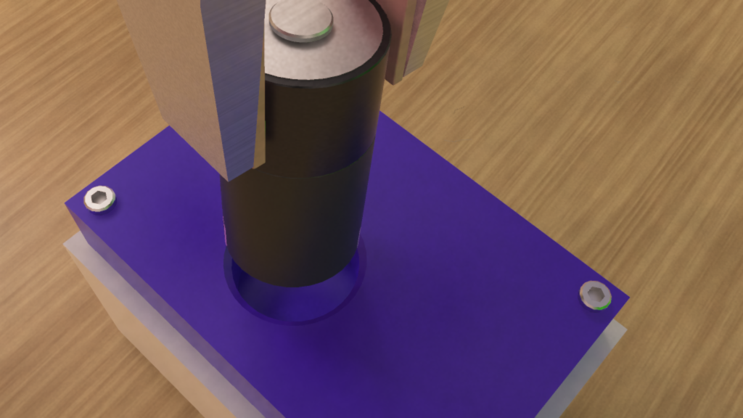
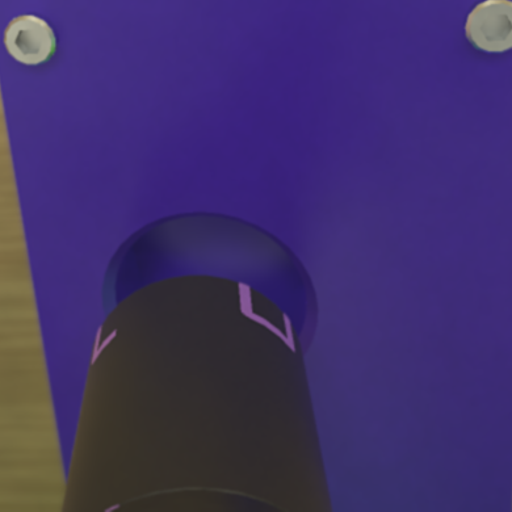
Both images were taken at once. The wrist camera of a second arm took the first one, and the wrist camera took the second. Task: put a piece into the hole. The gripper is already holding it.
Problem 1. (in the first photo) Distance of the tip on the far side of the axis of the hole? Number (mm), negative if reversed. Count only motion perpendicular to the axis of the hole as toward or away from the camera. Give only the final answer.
0.1
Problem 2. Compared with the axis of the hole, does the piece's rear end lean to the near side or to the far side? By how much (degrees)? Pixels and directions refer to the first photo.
Far side, 7 degrees
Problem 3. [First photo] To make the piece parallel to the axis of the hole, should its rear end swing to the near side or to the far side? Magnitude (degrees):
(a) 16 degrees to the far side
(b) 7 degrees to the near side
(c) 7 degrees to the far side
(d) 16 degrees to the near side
b
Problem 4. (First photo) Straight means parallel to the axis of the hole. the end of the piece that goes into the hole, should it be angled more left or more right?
right
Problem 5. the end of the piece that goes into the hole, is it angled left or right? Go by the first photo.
left
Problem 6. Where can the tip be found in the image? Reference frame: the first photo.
[292, 231]
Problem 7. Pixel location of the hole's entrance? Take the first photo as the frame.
[295, 258]
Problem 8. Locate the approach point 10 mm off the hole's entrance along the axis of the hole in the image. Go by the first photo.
[293, 235]
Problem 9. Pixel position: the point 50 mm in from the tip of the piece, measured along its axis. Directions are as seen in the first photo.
[301, 23]
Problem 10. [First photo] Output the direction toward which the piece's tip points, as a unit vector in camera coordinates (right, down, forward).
[-0.11, 0.61, 0.78]
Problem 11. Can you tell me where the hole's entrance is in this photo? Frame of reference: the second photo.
[208, 307]
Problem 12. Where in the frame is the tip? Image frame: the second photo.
[196, 366]
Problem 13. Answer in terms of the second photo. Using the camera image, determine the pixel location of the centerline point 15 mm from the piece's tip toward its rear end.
[196, 462]
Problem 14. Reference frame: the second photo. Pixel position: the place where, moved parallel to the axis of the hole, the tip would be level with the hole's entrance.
[208, 306]
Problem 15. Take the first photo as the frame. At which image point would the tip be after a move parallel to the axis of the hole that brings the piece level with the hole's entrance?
[295, 258]
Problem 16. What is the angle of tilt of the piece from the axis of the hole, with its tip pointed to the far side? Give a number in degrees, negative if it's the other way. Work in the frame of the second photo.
4
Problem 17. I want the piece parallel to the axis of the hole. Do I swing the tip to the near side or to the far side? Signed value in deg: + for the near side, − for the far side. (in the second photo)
4
